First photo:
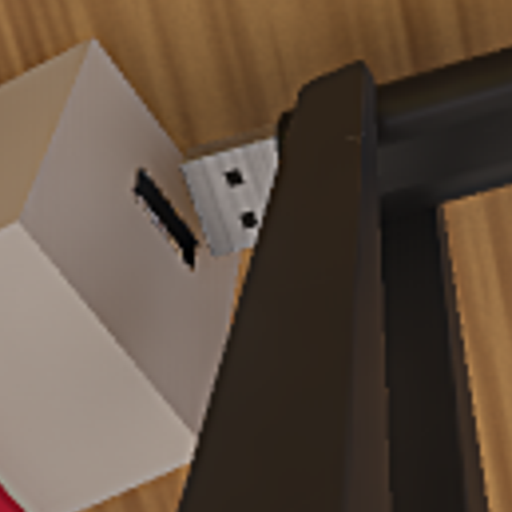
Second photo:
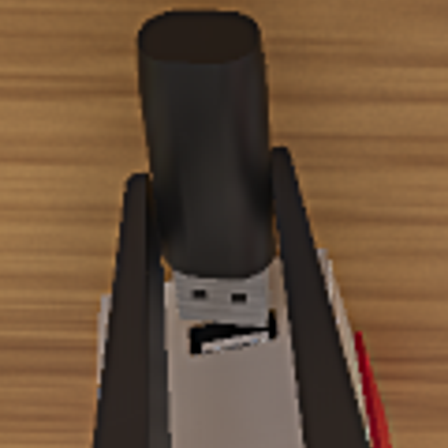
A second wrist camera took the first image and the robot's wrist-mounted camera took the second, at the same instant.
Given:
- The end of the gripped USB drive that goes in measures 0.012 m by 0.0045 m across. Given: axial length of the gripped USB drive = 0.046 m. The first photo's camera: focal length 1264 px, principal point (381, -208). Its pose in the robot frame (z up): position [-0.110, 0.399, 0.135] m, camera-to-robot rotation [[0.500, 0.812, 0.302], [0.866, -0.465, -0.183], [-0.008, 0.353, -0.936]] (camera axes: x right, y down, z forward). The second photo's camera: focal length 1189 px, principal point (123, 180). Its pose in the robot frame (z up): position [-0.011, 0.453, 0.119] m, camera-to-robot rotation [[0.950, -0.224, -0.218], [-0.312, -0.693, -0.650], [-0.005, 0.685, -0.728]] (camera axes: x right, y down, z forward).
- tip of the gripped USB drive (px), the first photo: (199, 202)
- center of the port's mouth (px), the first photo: (166, 218)
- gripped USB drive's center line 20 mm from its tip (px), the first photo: (361, 157)
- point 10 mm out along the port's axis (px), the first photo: (238, 183)
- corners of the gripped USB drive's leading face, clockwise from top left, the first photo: (187, 147), (220, 239), (212, 259), (178, 164)
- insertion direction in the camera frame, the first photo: [-0.87, 0.47, 0.18]
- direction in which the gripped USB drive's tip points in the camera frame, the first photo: [-0.95, 0.30, 0.12]
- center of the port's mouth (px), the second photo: (232, 332)
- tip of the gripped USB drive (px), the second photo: (224, 311)
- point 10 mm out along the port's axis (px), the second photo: (213, 286)
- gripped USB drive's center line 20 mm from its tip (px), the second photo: (214, 207)
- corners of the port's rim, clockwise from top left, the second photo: (189, 327), (274, 310), (277, 337), (190, 355)
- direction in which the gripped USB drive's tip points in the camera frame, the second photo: [0.12, 0.72, 0.68]
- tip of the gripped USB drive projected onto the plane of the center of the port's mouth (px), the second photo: (233, 332)
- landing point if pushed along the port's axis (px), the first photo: (167, 218)
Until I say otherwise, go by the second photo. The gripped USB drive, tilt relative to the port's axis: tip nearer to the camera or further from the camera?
further
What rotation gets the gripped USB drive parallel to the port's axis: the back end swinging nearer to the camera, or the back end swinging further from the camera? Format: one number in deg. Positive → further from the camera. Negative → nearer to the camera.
2.8
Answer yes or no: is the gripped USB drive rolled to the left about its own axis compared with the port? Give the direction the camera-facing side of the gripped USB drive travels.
yes
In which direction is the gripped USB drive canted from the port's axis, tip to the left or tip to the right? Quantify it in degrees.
10.8° left
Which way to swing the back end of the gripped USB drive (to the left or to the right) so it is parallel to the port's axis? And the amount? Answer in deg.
10.8° left
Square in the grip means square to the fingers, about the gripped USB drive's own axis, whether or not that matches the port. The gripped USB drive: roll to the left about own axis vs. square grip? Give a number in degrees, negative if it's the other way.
12.7
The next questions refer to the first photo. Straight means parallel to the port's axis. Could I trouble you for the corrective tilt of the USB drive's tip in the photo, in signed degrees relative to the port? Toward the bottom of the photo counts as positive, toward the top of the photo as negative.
+9.6°
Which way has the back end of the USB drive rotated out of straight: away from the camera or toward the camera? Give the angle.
Away from the camera, 5.7°
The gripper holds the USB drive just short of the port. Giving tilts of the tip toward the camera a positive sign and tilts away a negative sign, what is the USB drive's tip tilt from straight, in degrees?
+5.7°
